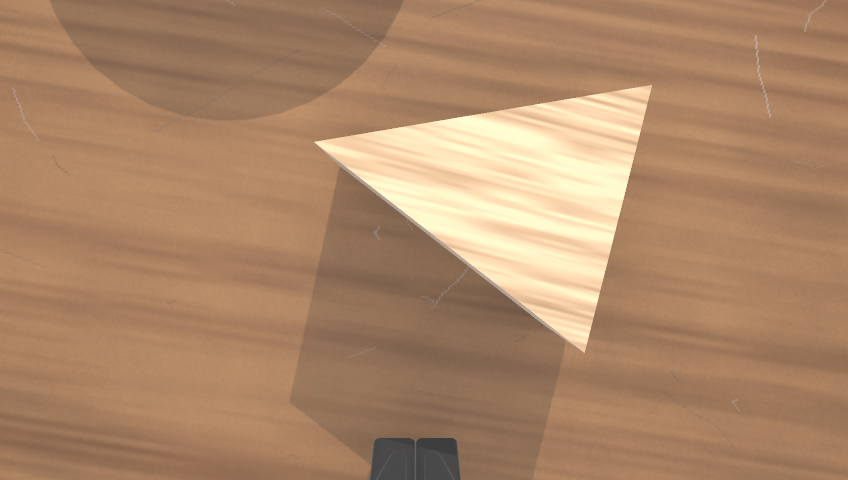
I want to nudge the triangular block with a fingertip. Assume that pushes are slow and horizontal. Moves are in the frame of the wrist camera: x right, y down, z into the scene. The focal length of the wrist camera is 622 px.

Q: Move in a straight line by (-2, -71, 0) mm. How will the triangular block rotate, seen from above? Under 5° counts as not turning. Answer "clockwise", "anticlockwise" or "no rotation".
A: clockwise
